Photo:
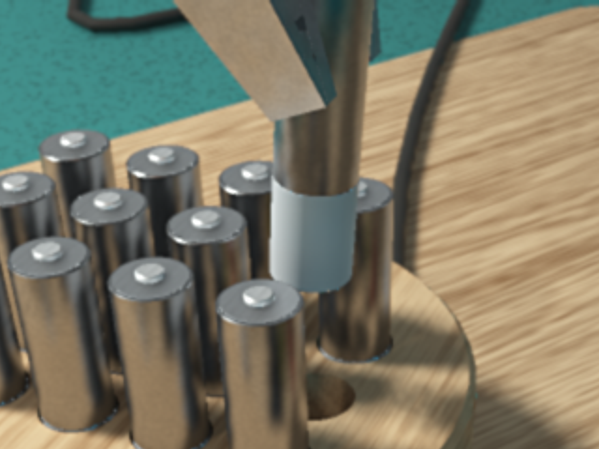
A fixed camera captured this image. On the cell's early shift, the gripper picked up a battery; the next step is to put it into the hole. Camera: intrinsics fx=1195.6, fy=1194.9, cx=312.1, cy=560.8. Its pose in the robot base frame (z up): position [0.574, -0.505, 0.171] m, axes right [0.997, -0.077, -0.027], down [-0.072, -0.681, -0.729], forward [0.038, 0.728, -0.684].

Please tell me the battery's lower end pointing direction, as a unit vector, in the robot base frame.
[-0.07, 0.03, -1.00]
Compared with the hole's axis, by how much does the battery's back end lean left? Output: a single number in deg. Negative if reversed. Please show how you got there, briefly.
Lower end at [310, 272]
30 mm back along its center line: [319, 104]
If it were straight, that would be at [305, 102]
The difference has a component of 14.1 px right
At about 6.34 px/mm, that's 14.1 / 6.34 = 2.2 mm
Its back end leans asin(2.2 / 30) = 4° that way, so its lower end points left
Answer: -4
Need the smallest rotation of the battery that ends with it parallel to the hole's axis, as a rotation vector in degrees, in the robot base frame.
[-2, -4, 0]
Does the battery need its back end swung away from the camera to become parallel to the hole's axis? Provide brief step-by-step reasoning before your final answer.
If it were straight, the battery would be seen about 60° from end-on
It's seen about 59° from end-on
Its back end leans 60 - 59 = 1° toward the camera, so its lower end points away from the camera
Answer: Yes
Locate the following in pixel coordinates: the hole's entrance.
[314, 396]
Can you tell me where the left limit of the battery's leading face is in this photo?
[270, 271]
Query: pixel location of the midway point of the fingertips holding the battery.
[327, 86]
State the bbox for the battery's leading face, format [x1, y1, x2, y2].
[270, 251, 351, 294]
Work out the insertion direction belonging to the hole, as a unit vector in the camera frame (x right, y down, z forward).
[0.03, 0.73, 0.68]
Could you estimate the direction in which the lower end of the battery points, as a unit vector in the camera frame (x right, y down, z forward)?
[-0.05, 0.71, 0.70]
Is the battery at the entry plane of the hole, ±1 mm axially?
No
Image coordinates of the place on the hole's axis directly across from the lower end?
[310, 272]
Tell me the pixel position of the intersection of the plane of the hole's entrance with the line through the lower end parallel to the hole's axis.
[314, 396]
